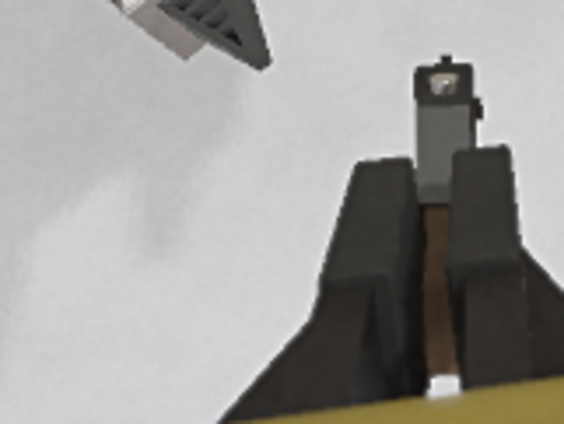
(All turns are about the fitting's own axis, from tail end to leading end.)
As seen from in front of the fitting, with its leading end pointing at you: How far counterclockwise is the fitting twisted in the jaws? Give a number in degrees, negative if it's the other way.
5

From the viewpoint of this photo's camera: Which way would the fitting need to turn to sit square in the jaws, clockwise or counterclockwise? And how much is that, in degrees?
5 degrees counterclockwise
